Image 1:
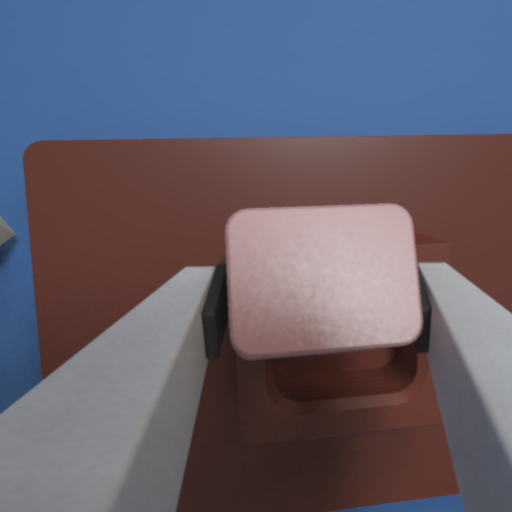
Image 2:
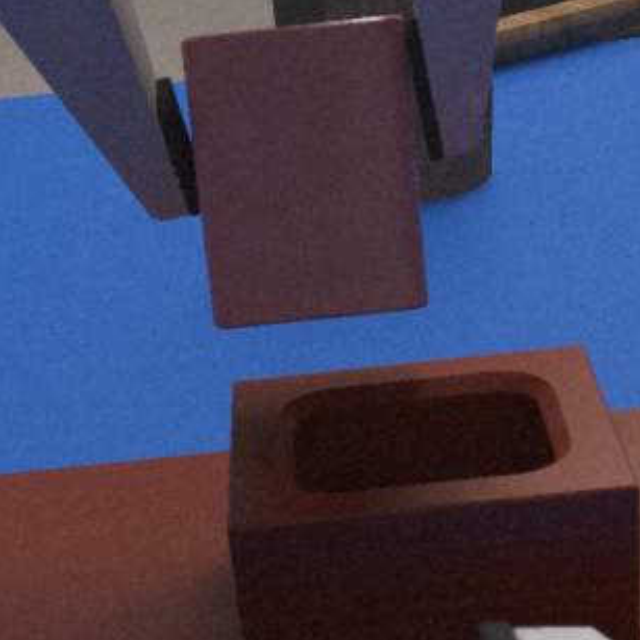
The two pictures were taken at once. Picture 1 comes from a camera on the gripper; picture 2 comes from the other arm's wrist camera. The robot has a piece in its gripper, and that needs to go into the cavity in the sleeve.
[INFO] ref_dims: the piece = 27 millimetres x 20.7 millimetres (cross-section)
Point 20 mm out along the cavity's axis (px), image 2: [406, 279]
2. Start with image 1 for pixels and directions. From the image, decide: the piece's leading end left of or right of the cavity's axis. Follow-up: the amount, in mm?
11.1 mm left
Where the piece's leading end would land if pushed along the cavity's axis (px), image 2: [330, 396]
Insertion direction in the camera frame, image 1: [-0.20, -0.11, 0.97]
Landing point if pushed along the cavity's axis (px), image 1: [296, 290]
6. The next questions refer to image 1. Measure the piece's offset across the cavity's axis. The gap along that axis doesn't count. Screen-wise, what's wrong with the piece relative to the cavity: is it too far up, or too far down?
It's too far up on the screen.
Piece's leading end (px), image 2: [321, 311]
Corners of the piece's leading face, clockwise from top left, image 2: [224, 314], [418, 294], [426, 308], [216, 330]
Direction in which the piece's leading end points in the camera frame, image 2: [0.10, 0.97, 0.24]
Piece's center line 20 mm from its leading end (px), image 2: [305, 153]
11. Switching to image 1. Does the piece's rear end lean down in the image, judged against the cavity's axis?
No
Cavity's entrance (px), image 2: [418, 428]
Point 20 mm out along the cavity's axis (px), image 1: [367, 371]
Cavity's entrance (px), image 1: [348, 343]
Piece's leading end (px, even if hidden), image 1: [302, 301]
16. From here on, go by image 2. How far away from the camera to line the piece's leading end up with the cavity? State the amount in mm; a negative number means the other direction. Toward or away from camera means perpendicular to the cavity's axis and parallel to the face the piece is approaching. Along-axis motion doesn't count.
-12.3
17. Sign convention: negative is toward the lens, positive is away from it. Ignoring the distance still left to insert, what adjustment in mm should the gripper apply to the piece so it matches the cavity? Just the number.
-12.3
